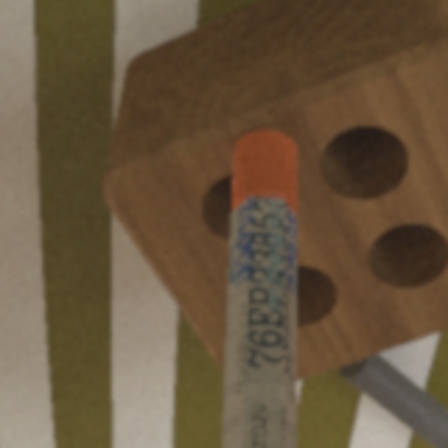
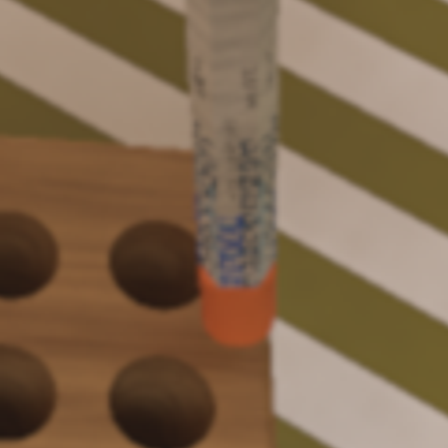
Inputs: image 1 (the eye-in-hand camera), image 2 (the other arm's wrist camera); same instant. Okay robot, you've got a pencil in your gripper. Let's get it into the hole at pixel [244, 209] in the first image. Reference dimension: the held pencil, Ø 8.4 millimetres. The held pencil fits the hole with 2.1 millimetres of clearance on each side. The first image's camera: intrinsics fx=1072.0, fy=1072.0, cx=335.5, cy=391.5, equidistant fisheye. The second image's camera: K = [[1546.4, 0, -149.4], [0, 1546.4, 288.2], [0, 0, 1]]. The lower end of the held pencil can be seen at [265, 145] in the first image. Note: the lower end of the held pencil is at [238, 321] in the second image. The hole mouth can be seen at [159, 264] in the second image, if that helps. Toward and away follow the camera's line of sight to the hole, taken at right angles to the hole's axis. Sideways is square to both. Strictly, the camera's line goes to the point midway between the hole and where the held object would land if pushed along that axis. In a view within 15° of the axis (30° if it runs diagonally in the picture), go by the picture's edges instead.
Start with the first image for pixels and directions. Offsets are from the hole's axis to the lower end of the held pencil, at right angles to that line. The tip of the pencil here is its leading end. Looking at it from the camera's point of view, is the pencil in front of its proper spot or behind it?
front
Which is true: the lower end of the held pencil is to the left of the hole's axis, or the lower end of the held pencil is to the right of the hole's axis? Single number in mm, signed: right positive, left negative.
3
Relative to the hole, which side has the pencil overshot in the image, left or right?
Right
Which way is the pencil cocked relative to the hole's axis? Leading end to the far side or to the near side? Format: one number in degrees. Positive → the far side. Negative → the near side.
-15.1
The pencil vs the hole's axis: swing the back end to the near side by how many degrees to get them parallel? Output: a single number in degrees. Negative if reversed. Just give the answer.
15.1
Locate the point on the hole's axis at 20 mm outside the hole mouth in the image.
[245, 301]
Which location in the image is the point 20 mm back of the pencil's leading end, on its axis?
[262, 265]
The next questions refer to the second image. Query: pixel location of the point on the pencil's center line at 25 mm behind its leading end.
[235, 188]
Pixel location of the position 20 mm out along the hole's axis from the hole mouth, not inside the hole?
[192, 179]
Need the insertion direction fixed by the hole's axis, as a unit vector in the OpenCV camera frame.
[0.00, 0.46, 0.89]
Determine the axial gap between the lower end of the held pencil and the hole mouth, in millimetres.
1
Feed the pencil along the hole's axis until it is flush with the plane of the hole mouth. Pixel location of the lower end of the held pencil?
[236, 324]
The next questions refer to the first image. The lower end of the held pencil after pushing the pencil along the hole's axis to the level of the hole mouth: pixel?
[265, 141]
